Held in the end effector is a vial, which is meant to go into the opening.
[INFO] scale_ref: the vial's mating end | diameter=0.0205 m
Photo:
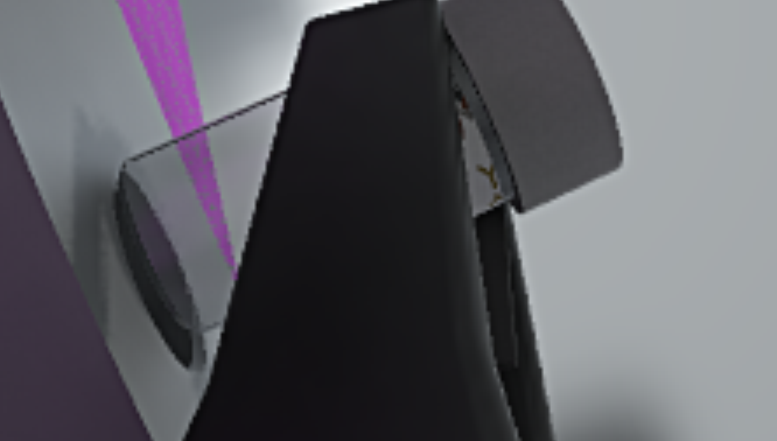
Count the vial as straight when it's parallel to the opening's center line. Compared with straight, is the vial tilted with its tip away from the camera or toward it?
It's tilted with its tip toward the camera.
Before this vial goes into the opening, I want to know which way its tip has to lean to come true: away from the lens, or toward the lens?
Away from the lens
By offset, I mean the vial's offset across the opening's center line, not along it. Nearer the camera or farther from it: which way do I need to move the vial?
Farther from it.
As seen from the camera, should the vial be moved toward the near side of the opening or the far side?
far
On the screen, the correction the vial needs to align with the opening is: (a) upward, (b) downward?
(b) downward
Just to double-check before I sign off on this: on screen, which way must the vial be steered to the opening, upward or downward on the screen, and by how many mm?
Downward, 2.8 mm
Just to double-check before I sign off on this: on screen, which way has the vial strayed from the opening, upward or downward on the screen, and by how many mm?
Upward, 2.8 mm
